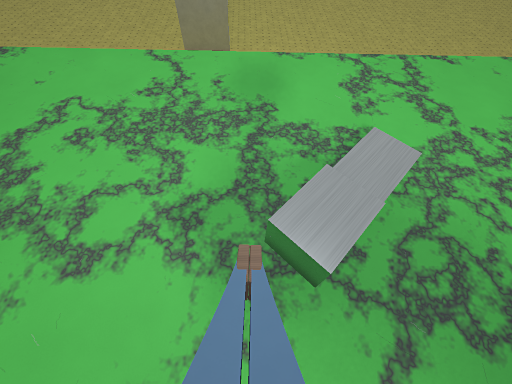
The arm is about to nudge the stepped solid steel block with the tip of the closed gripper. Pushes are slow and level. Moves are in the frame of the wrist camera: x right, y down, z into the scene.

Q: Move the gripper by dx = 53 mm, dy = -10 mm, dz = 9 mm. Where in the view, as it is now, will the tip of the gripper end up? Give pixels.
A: [332, 234]

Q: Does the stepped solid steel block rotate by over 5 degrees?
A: Yes
